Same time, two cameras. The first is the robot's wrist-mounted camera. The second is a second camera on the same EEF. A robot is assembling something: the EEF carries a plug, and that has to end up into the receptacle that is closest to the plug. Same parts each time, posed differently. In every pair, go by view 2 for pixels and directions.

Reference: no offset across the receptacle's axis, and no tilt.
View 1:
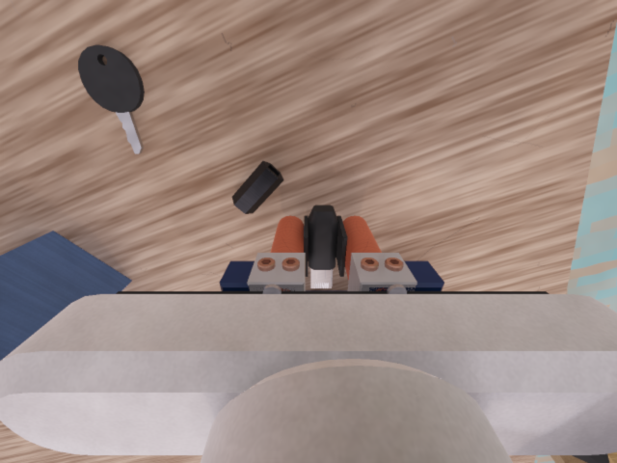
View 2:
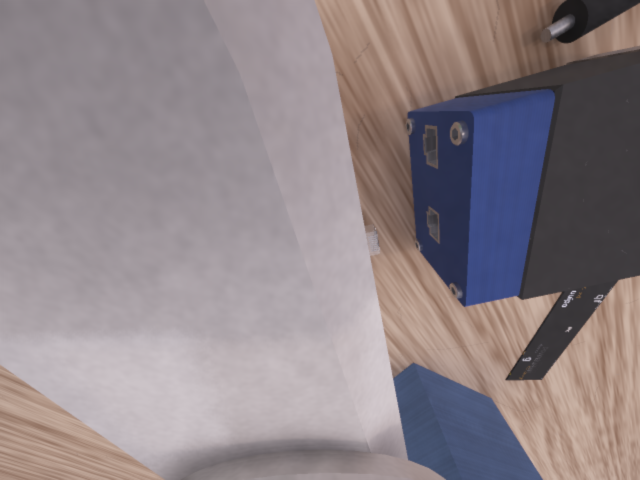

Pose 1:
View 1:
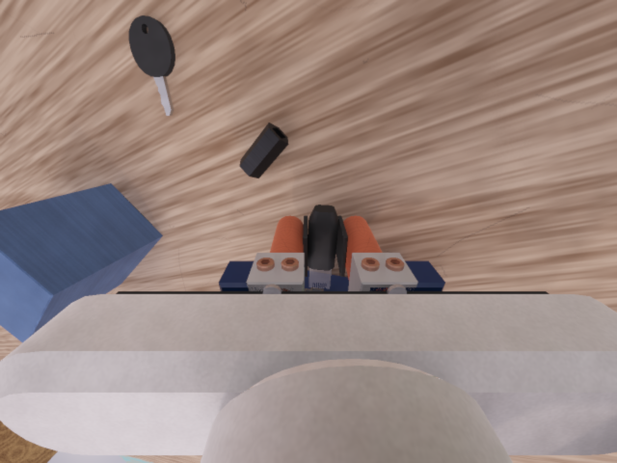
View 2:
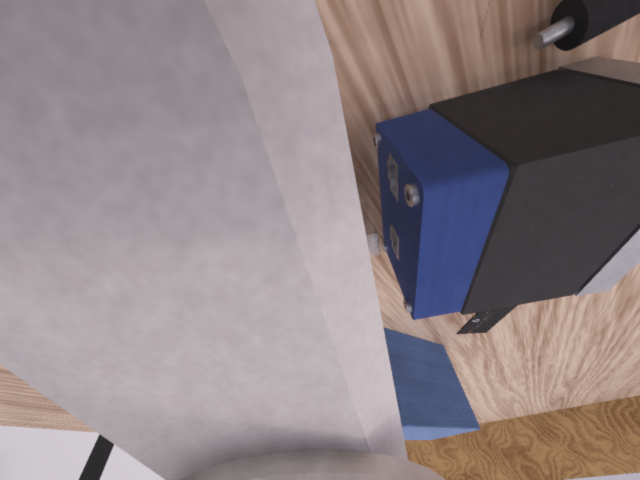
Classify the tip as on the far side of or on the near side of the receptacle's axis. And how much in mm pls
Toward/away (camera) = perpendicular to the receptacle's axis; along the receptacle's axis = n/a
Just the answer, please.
Near side, 0.4 mm
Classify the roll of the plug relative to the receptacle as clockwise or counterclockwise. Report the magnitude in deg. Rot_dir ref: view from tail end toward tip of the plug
Counterclockwise, 11°
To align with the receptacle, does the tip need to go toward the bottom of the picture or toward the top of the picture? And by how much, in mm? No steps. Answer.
Down, 2.7 mm
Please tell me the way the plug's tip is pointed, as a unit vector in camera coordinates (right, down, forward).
[0.97, -0.22, -0.06]

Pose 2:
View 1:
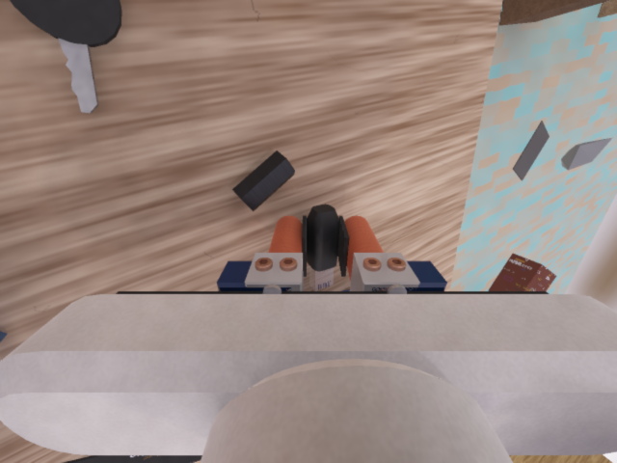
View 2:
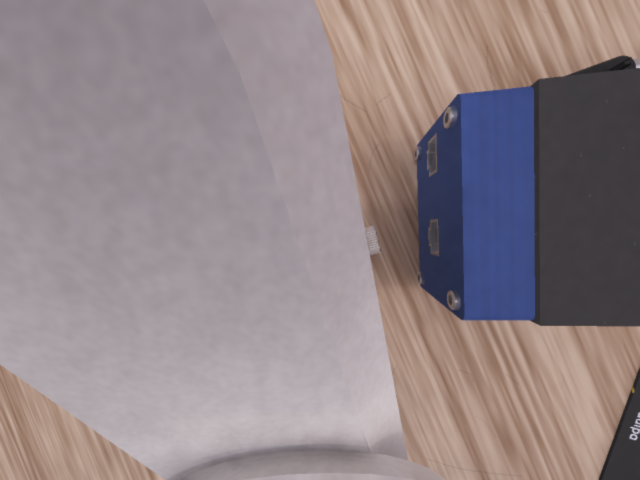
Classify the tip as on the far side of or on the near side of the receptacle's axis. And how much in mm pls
Far side, 4.7 mm
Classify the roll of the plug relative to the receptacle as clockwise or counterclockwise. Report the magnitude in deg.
0°
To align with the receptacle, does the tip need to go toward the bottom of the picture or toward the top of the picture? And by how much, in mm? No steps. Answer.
Down, 0.3 mm
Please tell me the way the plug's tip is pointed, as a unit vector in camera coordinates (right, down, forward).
[0.97, -0.24, -0.09]

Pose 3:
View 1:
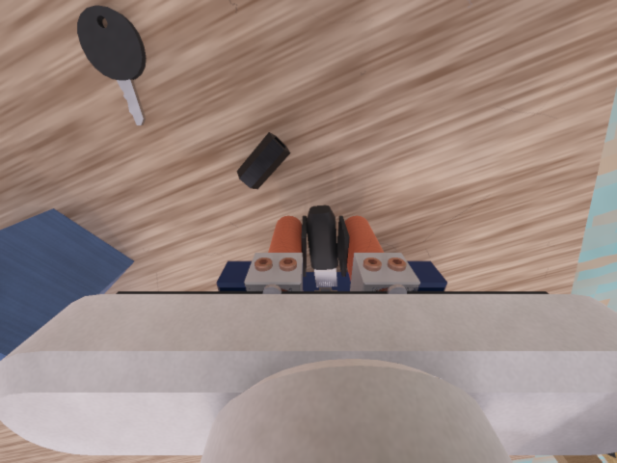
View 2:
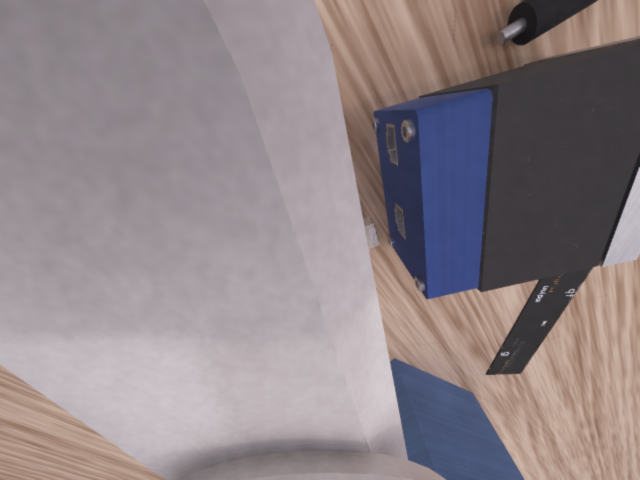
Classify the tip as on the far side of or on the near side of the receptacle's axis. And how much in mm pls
Near side, 2.2 mm
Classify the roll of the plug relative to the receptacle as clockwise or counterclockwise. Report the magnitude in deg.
Clockwise, 4°
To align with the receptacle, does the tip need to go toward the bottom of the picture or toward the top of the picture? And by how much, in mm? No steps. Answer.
Up, 1.4 mm
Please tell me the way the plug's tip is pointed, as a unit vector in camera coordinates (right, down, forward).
[0.93, -0.35, -0.10]

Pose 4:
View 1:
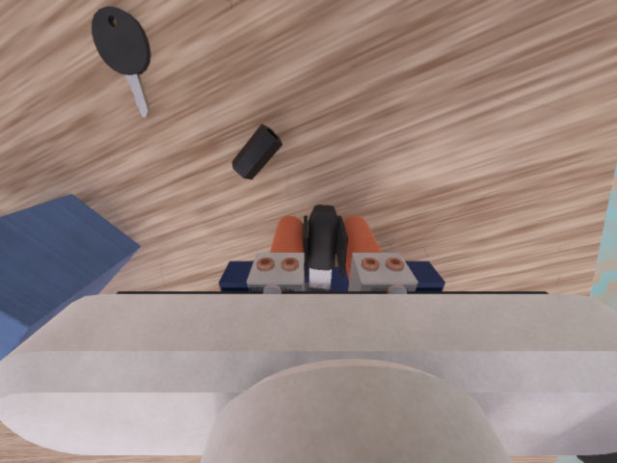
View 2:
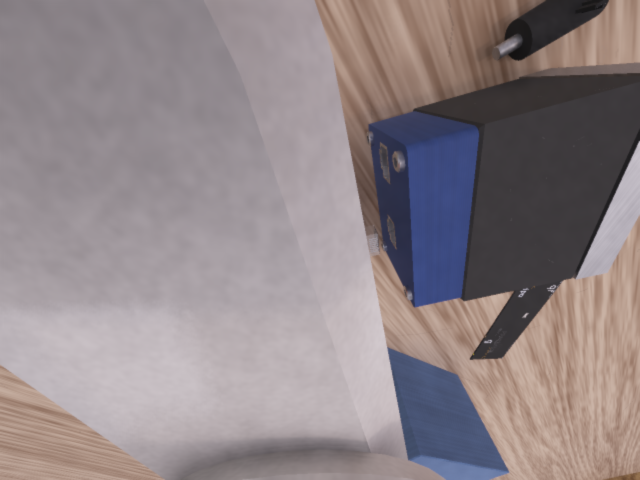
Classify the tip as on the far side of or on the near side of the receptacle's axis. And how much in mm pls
Near side, 6.4 mm
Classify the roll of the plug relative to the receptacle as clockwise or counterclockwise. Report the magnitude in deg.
Clockwise, 2°
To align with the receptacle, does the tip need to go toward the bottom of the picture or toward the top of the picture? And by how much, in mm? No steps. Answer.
Up, 1.8 mm
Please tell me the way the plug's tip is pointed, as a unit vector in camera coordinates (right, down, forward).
[0.97, -0.22, -0.07]

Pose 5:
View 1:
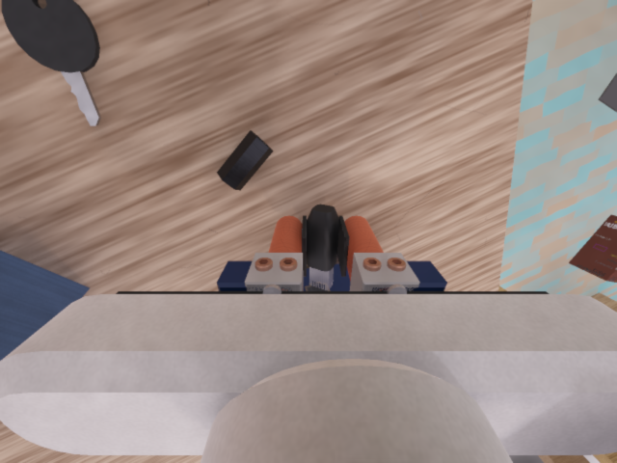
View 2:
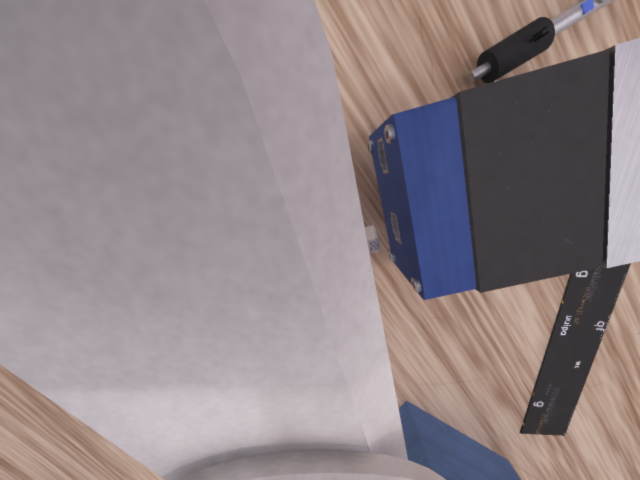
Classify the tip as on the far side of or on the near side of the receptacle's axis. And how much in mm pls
Near side, 7.7 mm
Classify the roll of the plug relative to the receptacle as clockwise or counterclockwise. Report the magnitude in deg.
Clockwise, 40°
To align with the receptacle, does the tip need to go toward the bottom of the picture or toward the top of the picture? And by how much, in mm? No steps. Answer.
Up, 2.8 mm
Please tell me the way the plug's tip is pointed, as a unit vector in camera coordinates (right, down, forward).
[0.97, -0.24, -0.09]
